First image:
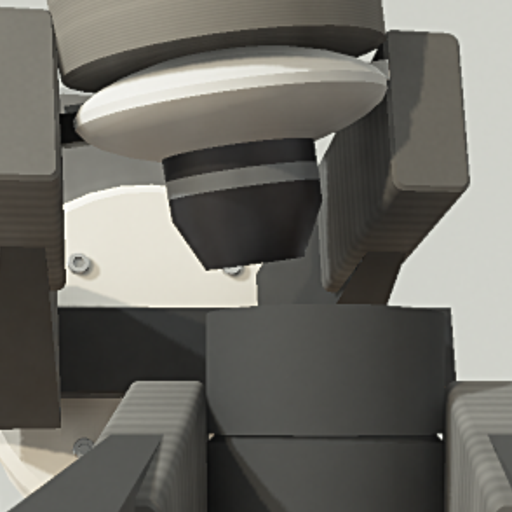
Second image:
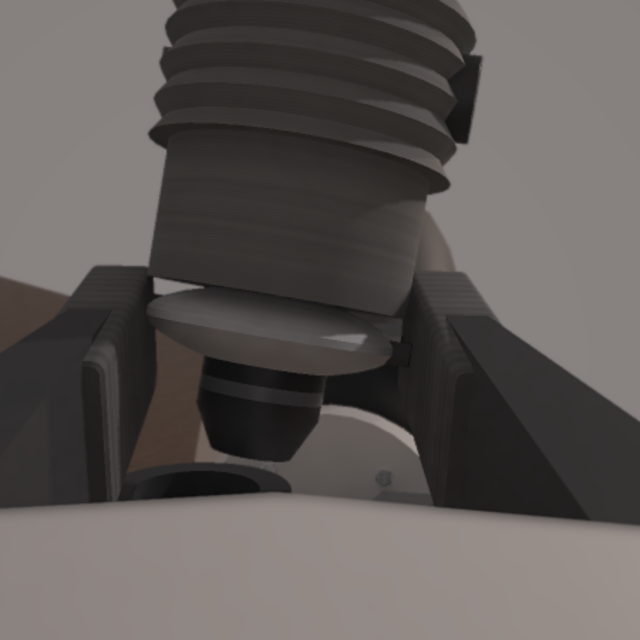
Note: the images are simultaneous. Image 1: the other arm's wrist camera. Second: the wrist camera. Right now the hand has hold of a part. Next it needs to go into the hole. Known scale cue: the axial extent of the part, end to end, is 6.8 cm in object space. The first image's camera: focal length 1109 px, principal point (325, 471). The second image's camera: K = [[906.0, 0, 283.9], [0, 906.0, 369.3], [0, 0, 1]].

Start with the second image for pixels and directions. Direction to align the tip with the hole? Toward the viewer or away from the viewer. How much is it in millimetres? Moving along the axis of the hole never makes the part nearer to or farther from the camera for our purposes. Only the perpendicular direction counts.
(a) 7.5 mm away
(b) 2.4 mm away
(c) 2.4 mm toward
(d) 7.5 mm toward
b

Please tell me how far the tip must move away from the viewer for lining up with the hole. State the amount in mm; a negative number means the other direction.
+2.4

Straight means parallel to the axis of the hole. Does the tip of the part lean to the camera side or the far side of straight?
It leans to the camera side, by 6°.

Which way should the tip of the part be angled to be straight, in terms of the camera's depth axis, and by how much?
Away from the camera, 6°

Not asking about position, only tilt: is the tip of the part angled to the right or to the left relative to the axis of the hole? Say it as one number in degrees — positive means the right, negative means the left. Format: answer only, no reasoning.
-10
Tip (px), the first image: (255, 263)
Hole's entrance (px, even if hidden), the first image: (325, 315)
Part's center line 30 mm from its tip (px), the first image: (217, 10)
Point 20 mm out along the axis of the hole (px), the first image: (325, 154)
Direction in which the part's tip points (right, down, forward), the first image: [0.14, 0.97, 0.20]
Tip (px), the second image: (250, 452)
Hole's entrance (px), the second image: (195, 489)
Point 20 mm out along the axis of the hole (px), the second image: (193, 363)
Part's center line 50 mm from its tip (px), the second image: (305, 125)
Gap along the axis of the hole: 6.5 mm
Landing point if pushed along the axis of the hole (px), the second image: (250, 493)
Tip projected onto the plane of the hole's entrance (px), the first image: (255, 315)
